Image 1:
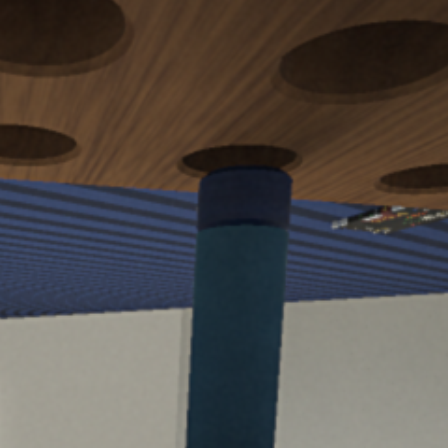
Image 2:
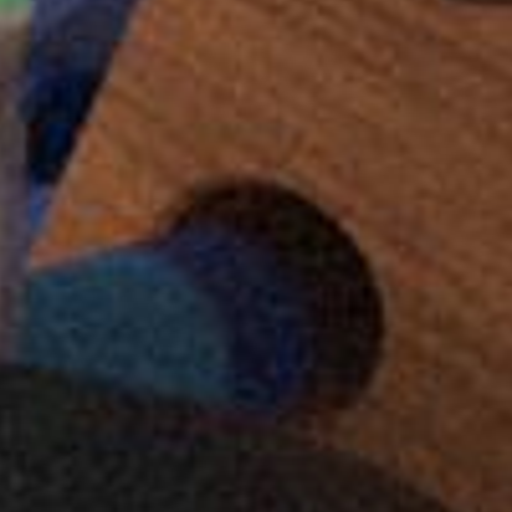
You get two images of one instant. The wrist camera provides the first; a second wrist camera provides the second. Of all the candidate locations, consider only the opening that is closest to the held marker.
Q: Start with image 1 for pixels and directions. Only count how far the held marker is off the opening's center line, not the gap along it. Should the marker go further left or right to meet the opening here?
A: left
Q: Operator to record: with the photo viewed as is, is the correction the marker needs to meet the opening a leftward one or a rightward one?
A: Leftward
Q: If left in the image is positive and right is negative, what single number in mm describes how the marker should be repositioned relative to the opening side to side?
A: +1.3 mm
